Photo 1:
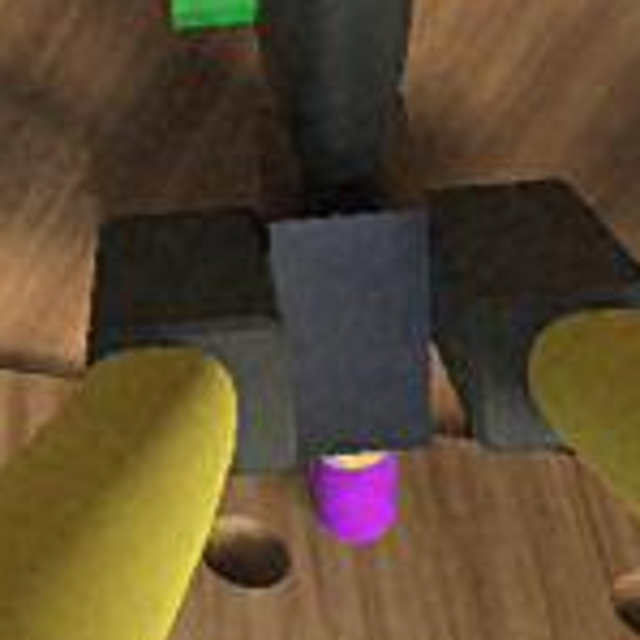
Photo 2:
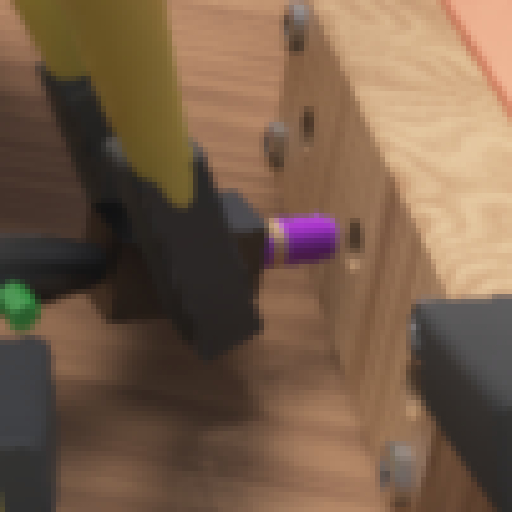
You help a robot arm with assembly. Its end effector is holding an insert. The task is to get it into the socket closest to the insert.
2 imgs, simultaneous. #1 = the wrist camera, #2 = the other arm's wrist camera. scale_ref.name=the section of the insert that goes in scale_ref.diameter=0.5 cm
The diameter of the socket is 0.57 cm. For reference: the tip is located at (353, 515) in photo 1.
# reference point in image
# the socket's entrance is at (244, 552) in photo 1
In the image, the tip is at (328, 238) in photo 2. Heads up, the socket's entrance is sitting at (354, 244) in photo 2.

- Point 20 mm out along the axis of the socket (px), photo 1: (336, 296)
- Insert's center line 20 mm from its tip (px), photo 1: (343, 266)
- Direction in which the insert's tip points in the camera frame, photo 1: [0.09, 0.82, 0.56]
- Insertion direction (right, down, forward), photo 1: [-0.22, 0.83, 0.52]
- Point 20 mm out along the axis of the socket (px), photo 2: (168, 236)
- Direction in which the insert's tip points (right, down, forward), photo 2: [0.92, -0.08, 0.39]
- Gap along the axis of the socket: 0.8 mm
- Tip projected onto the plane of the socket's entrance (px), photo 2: (335, 238)
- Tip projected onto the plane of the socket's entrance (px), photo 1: (350, 524)
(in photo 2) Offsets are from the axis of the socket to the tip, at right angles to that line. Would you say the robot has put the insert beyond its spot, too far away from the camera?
Yes
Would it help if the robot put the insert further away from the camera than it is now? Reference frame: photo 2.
No
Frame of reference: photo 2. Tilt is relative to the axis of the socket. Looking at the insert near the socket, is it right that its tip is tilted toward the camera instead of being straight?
No
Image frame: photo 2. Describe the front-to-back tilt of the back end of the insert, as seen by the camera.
Leaning toward the camera
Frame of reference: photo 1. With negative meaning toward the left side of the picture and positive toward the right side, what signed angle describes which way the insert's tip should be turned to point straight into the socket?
-16°
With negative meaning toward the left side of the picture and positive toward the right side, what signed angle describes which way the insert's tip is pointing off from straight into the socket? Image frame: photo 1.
+16°
